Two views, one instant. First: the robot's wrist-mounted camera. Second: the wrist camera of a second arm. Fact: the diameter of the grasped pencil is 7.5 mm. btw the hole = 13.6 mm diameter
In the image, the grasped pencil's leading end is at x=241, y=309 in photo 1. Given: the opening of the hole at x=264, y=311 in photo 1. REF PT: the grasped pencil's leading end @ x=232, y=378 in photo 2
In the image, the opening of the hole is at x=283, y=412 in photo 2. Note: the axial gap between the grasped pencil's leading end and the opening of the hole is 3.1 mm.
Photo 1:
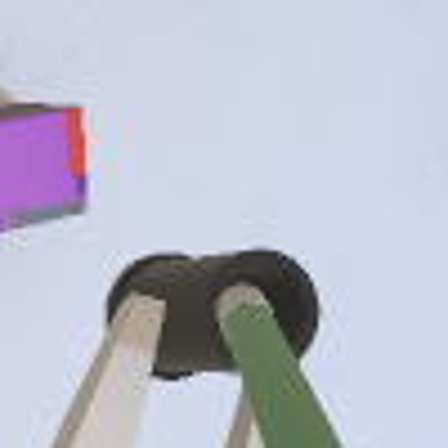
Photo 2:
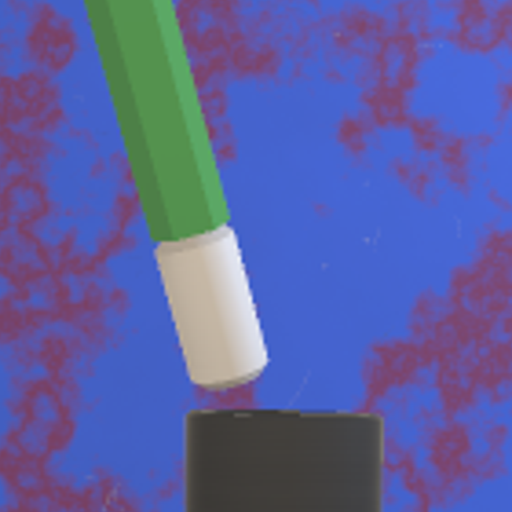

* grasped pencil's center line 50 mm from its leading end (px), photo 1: x=269, y=374
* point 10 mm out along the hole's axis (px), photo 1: x=293, y=309
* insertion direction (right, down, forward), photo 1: [-0.34, 0.09, 0.93]
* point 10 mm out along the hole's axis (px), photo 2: x=285, y=306
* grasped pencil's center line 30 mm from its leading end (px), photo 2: x=145, y=66
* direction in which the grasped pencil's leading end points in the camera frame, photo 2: [0.28, 0.94, 0.22]
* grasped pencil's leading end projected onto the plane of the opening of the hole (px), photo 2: x=231, y=412
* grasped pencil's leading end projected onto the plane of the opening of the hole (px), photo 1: x=233, y=309
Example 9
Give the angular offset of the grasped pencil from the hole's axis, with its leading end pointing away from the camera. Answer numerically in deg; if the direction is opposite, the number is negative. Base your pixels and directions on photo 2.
16
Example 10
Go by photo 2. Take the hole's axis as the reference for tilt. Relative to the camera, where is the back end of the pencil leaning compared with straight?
Toward the camera
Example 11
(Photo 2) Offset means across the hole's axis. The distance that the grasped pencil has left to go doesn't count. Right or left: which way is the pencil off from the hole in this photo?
It's off to the left.
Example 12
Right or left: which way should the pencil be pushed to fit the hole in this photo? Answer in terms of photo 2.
It should be pushed to the right.
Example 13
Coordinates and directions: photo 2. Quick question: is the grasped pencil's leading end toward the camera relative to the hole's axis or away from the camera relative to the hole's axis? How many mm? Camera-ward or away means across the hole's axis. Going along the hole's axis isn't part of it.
toward, 1.4 mm
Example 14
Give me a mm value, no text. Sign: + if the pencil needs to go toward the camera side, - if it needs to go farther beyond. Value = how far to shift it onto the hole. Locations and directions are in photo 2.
-1.4
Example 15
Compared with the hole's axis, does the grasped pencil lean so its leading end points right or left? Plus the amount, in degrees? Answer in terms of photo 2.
right, 15°
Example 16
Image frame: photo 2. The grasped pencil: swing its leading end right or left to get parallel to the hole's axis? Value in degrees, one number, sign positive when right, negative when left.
-15
